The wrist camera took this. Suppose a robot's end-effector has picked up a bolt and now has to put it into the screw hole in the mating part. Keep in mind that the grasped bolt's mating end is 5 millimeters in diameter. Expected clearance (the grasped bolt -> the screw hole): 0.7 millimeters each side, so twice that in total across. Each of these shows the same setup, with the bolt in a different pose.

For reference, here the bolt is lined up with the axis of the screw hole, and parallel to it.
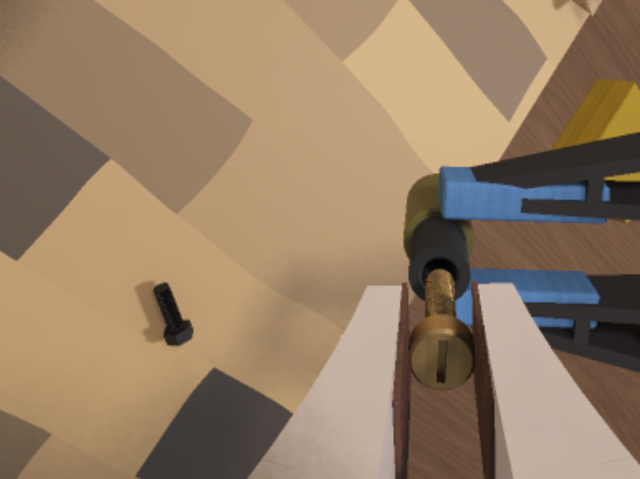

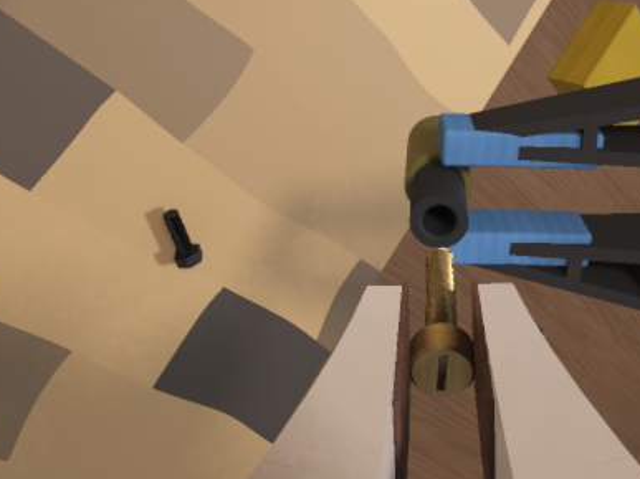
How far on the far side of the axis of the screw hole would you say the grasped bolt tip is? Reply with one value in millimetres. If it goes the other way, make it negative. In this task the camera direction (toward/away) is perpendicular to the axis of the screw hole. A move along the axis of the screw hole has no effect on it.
1
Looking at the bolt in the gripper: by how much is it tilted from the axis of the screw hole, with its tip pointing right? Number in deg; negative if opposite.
0
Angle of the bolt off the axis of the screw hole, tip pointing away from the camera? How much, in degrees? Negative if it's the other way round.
-7
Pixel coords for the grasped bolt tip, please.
[440, 258]
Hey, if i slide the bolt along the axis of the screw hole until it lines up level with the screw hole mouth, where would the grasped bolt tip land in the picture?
[439, 228]
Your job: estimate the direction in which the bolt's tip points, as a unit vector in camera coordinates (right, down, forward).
[0.04, -0.42, 0.91]

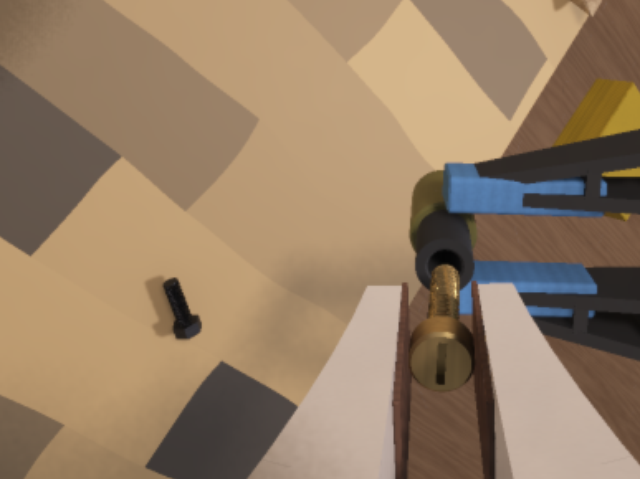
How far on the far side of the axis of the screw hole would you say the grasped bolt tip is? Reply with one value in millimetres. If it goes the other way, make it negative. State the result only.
-2
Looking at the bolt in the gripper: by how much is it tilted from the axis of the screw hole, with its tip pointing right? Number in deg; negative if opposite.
2
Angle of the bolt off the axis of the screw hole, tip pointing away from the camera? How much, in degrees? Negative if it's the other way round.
-3
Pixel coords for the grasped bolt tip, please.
[445, 277]
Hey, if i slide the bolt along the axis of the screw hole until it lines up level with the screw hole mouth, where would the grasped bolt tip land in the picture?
[444, 256]
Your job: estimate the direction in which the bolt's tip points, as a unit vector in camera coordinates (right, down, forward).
[0.08, -0.24, 0.97]
